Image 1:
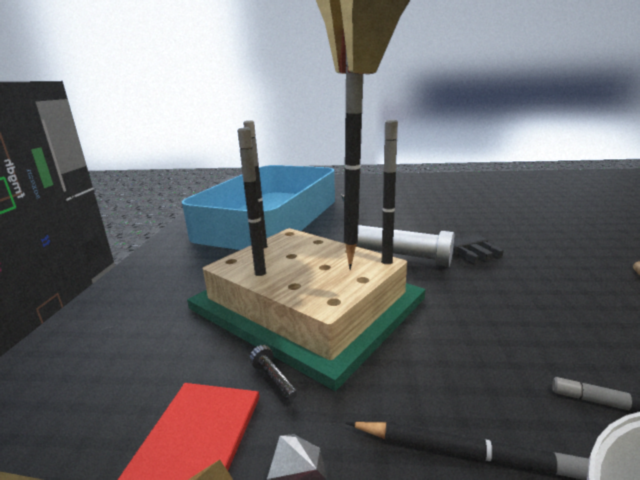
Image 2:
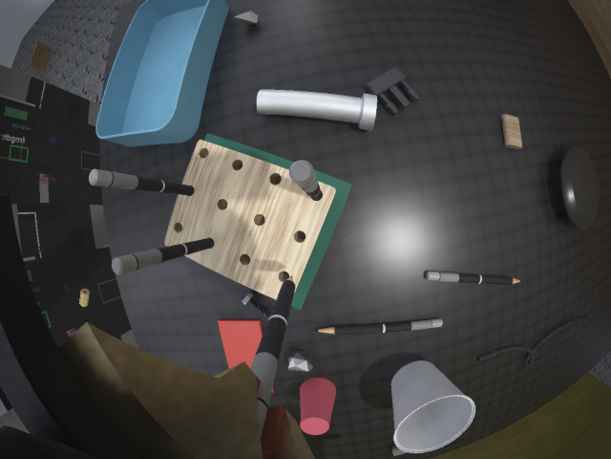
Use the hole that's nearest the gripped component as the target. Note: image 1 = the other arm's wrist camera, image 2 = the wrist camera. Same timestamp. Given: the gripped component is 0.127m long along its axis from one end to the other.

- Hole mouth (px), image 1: [333, 302]
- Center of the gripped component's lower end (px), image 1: [350, 270]
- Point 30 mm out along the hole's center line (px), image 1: [332, 259]
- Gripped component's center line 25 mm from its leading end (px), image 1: [350, 233]
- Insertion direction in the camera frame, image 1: [0.04, 0.92, 0.39]
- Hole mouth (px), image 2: [283, 276]
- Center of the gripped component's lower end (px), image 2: [291, 276]
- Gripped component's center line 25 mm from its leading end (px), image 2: [287, 289]
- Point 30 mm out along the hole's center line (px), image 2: [275, 287]
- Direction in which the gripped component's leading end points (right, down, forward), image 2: [0.04, -0.14, 0.99]
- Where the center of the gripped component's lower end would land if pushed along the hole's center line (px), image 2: [295, 269]
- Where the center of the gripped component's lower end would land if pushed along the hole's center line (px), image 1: [350, 298]
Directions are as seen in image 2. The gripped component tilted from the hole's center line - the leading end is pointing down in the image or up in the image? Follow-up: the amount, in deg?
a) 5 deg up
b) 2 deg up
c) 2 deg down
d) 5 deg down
a
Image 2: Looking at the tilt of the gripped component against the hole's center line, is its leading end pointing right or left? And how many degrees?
3 deg left
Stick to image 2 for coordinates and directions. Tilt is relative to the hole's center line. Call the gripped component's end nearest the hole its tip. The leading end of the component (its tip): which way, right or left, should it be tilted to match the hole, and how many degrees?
Right, 3°
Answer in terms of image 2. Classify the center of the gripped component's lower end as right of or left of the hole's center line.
Right
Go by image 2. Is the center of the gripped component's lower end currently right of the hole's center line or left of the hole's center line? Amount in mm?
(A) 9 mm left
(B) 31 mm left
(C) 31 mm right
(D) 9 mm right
D
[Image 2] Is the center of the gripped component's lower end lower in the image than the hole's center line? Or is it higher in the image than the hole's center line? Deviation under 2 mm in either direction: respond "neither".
Higher
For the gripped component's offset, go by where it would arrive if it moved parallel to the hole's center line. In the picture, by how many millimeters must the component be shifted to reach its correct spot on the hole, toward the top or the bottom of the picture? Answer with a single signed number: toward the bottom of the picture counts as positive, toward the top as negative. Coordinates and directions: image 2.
+6 mm
